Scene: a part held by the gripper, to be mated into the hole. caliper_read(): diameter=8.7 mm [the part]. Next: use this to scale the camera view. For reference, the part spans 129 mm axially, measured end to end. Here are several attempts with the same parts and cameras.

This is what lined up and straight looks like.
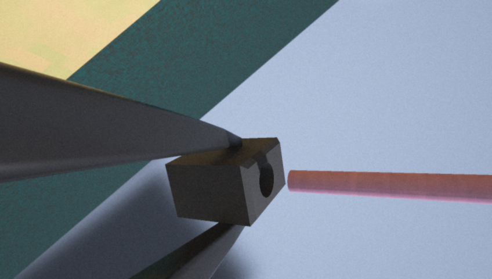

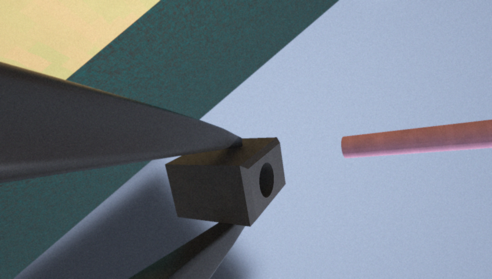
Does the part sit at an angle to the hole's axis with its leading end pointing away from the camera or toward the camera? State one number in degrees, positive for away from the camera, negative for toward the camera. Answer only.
7

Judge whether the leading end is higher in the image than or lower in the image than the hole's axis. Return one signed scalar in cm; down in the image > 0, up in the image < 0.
-1.4

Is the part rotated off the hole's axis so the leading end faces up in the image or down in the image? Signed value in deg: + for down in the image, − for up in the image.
4

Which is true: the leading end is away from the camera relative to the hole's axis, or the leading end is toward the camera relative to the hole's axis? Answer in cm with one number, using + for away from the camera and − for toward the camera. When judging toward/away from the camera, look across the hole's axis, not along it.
0.8

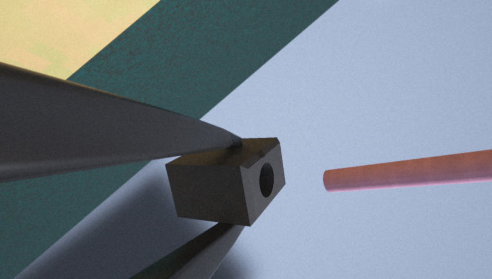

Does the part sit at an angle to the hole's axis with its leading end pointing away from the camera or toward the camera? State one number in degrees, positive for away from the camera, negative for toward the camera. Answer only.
14

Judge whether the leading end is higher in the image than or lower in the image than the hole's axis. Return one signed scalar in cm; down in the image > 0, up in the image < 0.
-0.1

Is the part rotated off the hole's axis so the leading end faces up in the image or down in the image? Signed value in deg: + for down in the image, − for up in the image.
7

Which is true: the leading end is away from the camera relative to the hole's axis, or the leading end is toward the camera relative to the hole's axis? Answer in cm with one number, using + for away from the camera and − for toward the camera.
0.4

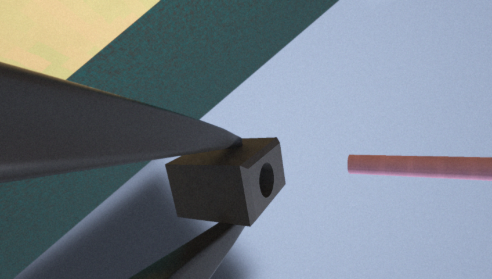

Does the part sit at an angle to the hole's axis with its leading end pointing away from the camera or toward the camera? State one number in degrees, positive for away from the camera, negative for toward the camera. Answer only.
2

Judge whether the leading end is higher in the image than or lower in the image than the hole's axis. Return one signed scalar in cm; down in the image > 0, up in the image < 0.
-0.8

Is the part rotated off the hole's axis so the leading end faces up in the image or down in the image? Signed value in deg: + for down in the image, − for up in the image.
-1

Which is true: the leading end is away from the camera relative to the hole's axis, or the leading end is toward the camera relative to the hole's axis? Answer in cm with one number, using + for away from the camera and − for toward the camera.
2.8

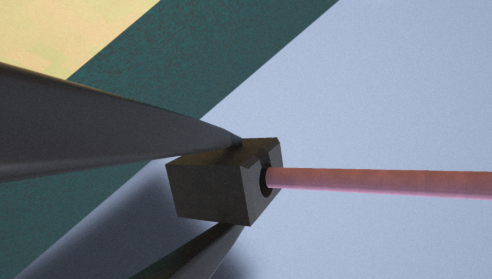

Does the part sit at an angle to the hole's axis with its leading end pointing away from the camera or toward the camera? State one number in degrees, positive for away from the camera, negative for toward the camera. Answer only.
0

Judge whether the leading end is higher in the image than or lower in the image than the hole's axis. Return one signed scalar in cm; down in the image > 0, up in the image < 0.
-0.1

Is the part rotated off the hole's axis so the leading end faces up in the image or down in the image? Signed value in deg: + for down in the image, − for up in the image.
0

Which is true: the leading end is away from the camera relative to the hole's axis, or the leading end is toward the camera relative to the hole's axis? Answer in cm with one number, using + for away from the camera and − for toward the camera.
0.2

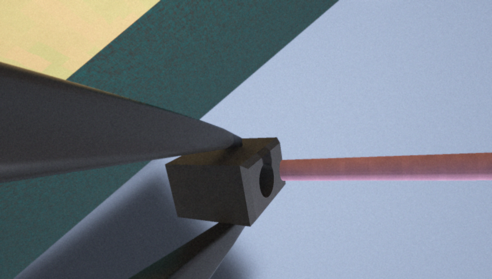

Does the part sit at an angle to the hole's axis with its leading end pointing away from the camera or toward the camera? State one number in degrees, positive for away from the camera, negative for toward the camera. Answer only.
-2

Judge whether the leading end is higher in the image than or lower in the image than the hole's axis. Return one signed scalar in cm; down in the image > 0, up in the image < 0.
-0.4

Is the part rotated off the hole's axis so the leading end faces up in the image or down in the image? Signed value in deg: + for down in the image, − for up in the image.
2

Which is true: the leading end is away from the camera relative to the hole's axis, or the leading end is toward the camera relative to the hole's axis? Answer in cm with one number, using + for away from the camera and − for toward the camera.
0.2

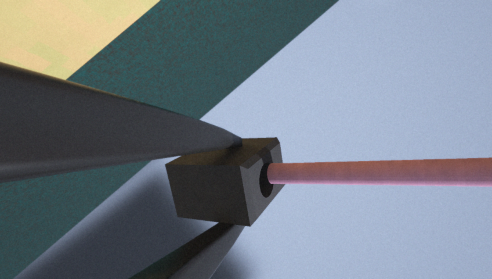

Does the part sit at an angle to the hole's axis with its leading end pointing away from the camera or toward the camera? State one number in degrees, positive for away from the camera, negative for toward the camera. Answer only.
2

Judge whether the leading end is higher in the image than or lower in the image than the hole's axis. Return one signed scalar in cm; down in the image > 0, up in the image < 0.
-0.3

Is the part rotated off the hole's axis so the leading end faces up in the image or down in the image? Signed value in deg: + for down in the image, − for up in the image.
2

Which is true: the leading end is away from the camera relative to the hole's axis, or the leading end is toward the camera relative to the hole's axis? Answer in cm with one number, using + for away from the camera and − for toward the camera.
0.4

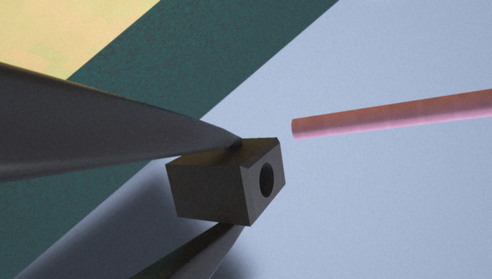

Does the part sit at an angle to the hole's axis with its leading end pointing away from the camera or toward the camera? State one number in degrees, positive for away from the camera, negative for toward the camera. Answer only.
-3

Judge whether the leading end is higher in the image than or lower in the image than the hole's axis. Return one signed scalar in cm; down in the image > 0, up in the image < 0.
-2.1

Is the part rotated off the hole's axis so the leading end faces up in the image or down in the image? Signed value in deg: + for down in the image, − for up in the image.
5

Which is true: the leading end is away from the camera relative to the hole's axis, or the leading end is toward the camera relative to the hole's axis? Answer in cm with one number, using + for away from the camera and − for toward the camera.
0.4
